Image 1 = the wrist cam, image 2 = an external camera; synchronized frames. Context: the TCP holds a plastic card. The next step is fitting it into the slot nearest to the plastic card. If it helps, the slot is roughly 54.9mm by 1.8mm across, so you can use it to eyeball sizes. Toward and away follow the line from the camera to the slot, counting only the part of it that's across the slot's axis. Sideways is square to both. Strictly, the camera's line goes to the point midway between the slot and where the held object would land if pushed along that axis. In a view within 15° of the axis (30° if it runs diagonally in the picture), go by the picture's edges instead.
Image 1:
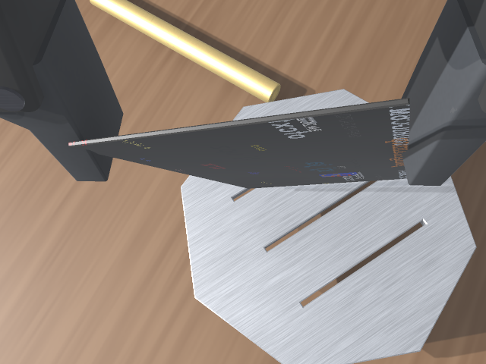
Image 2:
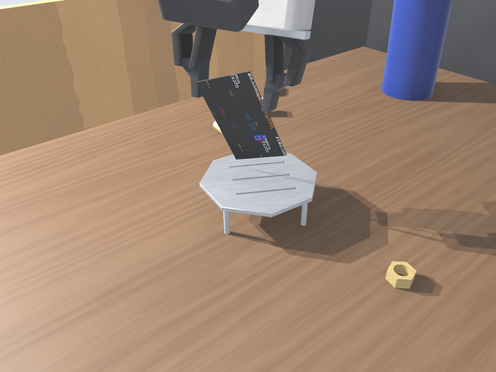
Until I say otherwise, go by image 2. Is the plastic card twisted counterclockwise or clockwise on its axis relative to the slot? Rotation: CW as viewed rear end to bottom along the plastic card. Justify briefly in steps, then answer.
Across its bottom, its midline runs from [237, 159] to [285, 155]
Matched to the slot, that would run from [235, 168] to [286, 146]
So it's rolled about 33° clockwise
=> Clockwise

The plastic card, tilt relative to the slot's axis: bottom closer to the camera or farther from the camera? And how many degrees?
4 degrees farther

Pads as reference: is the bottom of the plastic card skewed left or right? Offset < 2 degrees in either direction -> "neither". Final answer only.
Right

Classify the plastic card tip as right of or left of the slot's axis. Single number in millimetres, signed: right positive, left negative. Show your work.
Bottom at [260, 157], slot at [262, 177]
Gap along the axis ≈ 17.4 mm
Pushed straight in, it lands at [260, 173]
Its miss has a component of 1.5 px left
Scale that way ≈ 1.07 px/mm
Offset = 1.5 / 1.07 = 1.4 mm
=> -1.4

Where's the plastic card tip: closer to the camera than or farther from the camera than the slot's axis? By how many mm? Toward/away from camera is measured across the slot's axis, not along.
6.1 mm farther

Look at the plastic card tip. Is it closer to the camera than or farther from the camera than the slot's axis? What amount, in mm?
6.1 mm farther
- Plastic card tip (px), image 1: [322, 182]
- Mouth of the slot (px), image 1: [326, 210]
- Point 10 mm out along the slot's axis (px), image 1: [330, 203]
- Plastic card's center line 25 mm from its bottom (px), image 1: [305, 174]
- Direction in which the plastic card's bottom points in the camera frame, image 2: [0.39, 0.73, 0.57]
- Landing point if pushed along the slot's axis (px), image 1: [316, 197]

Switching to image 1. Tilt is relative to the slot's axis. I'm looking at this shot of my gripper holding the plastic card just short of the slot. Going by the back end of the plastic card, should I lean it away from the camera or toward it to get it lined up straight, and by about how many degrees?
Away from the camera, 20°
